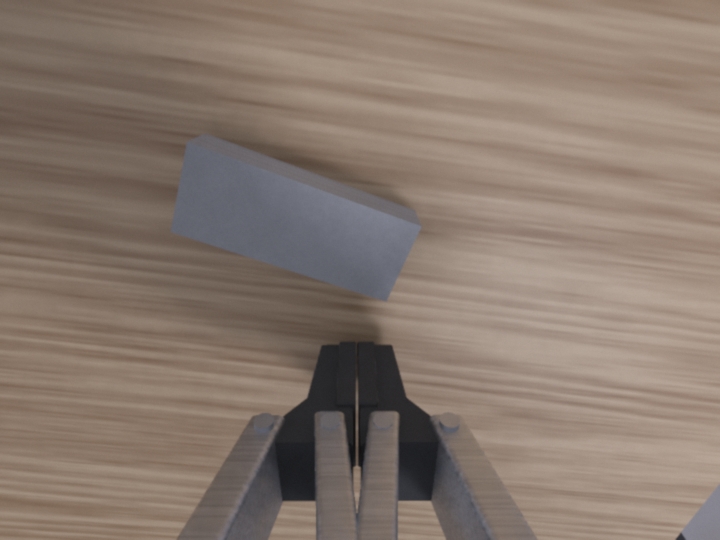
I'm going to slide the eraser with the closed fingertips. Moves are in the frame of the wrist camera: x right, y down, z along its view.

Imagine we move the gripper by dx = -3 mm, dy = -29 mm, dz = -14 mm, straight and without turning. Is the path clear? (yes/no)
no

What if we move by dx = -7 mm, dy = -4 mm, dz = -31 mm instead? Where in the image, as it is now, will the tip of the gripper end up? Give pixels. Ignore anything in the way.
(328, 389)

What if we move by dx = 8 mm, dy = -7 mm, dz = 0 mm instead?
(383, 348)
